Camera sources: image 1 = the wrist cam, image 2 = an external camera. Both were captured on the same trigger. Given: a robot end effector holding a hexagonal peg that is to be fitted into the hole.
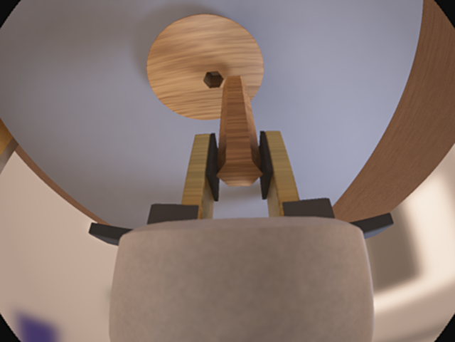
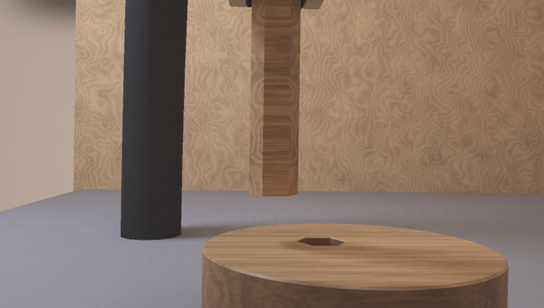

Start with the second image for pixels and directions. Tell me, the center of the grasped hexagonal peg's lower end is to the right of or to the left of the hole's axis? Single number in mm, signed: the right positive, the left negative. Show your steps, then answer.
Tip at (273, 194), hole at (321, 241)
Gap along the axis ≈ 20.6 mm
Pushed straight in, it lands at (272, 241)
Its miss has a component of 48.8 px to the left
Scale that way ≈ 2.28 px/mm
Offset = 48.8 / 2.28 = 21.4 mm
Final answer: -21.4
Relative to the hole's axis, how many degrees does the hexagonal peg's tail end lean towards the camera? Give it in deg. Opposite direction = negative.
0
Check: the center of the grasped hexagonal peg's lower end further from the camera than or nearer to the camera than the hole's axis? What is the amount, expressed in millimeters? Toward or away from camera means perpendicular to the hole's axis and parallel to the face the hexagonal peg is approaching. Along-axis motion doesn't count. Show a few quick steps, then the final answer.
The second image: tip at (273, 194), hole at (321, 241)
The first image: tip at (234, 85), hole at (213, 79)
Let g be the gap along the axis, d the offset away from the second image's camera, and s the offset to the right in the second image
s ≈ -21.4 mm
In the second image it looks 19.4 mm out along the axis: 0.98 g + 0.19 d + 0.01 s = 19.4
In the first image it looks 0.0 mm out along the axis: 0.37 g + 0.91 d + 0.21 s = 0.0
Solving: g = 20.7 mm, d = -3.5 mm
Final answer: Nearer, 3.5 mm
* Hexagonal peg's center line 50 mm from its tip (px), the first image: (236, 113)
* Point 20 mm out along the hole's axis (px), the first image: (211, 87)
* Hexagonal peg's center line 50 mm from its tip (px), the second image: (275, 79)
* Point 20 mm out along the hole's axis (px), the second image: (322, 195)
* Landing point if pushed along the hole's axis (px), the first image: (234, 77)
